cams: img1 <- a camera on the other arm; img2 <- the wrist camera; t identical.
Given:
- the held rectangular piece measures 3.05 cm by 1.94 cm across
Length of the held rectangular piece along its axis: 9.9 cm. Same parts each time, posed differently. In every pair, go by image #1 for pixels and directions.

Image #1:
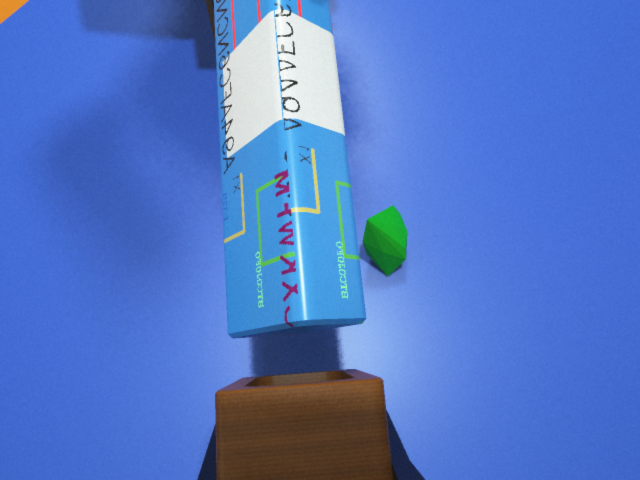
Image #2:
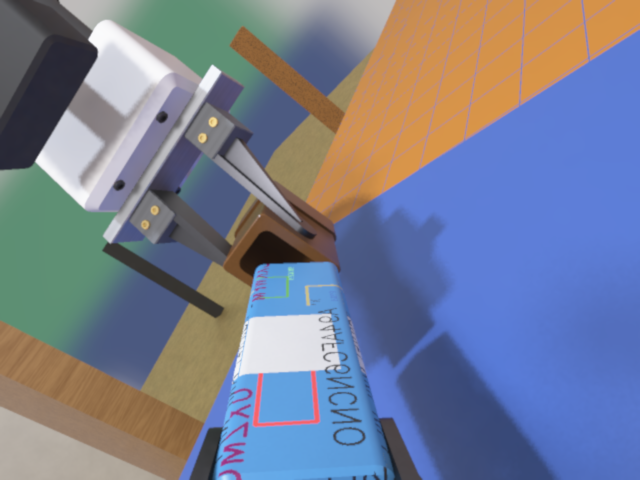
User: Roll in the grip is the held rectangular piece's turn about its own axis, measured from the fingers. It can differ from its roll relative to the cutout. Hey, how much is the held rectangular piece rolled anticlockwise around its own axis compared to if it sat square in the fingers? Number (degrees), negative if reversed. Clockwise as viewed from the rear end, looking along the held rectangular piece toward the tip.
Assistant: 0
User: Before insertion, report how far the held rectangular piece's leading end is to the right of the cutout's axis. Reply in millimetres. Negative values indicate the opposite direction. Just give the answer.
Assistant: 0
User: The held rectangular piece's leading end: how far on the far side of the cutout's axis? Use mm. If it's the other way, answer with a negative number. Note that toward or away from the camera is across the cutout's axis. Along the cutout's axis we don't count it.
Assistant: 7
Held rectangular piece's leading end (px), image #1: [294, 331]

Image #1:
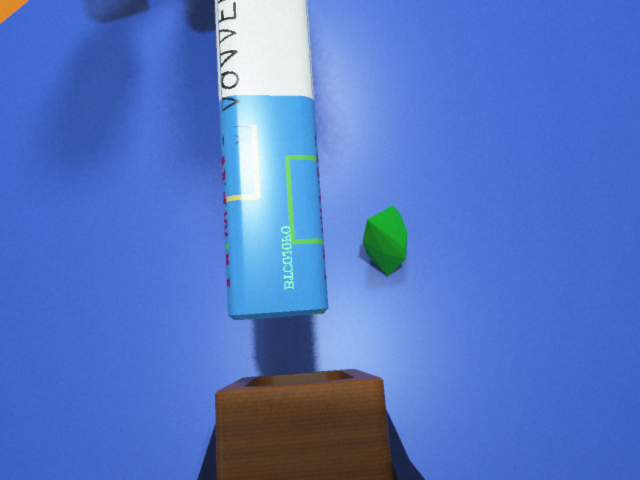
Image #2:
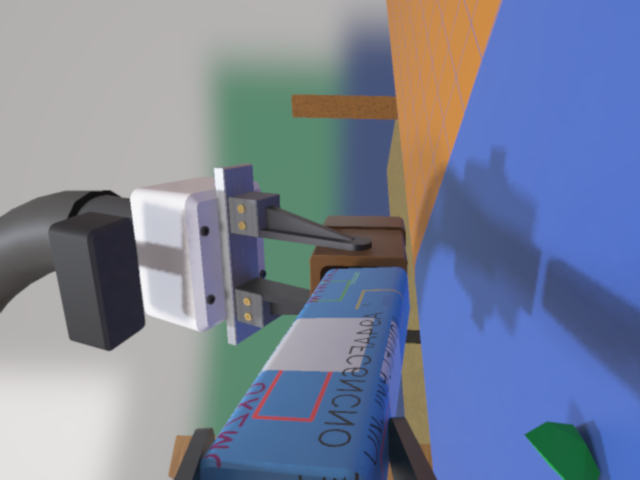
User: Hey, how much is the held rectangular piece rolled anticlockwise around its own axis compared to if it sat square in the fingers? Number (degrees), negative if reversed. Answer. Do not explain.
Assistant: 6
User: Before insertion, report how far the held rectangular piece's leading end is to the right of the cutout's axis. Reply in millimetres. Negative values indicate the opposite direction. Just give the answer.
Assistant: -4
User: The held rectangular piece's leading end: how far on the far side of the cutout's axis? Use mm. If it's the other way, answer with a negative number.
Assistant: 4
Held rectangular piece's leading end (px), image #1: [275, 314]
